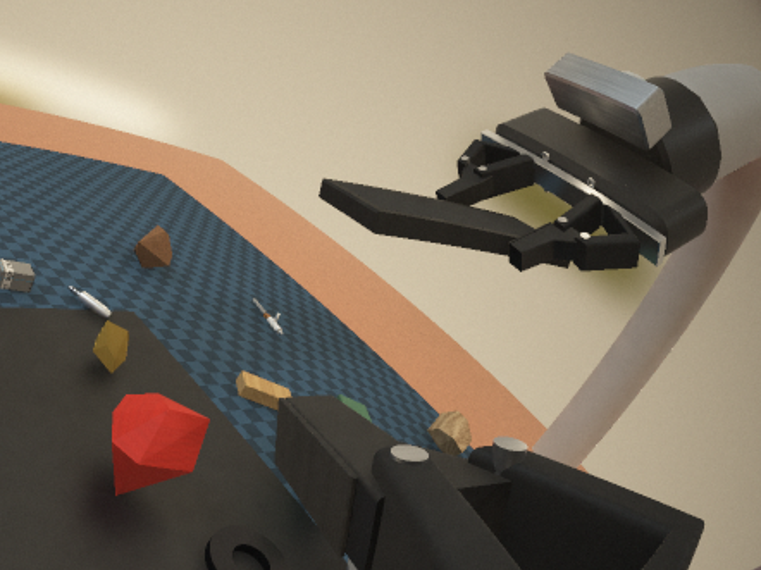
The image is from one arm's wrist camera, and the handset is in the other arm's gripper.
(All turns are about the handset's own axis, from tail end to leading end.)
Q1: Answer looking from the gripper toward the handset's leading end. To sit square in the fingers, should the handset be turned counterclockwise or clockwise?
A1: Counterclockwise
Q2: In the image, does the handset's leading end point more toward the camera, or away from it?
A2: Toward
